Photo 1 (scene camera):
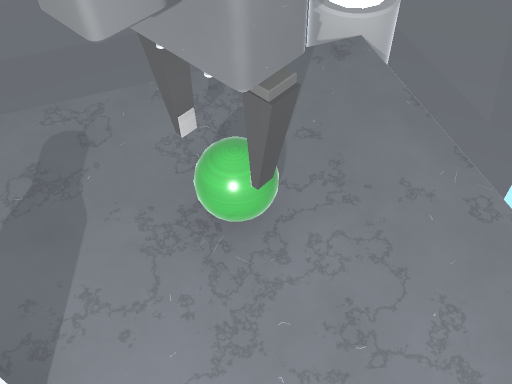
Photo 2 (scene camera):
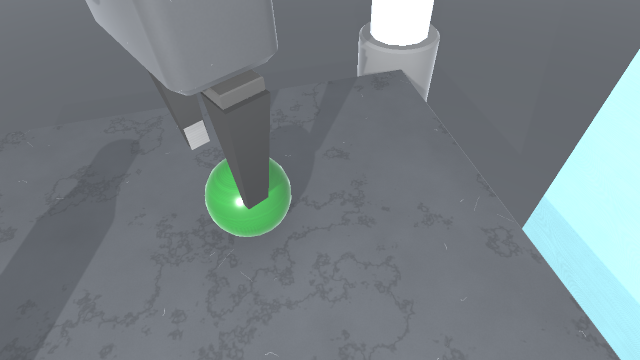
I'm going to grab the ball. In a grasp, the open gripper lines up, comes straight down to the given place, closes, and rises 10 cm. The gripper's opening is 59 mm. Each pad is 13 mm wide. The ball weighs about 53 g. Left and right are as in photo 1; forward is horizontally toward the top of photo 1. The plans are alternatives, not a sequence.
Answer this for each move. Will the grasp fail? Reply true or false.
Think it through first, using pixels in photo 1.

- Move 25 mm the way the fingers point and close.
Open fingertips: (194, 160) and (259, 207)
Their height above the table: 33 mm
Way in: clear.
The fingers overlap it by 22 mm from their tips.
Width at the pads: 52 mm
Once gripped, the pads press on it about 15° from head-on.
Weight: about 53 g
Center of mass: (236, 179), 10 mm horizontally from the middle of where it's gripped
The pads can hold that.
Answer: false

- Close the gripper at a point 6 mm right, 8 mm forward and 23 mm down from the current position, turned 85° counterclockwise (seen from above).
Open fingertips: (199, 195) and (269, 149)
Their height above the table: 35 mm
Way in: clear.
The fingers overlap it by 21 mm from their tips.
Width at the pads: 53 mm
Once gripped, the pads press on it about 10° from head-on.
Weight: about 53 g
Center of mass: (236, 179), 1 mm horizontally from the middle of where it's gripped
The pads can hold that.
Answer: false
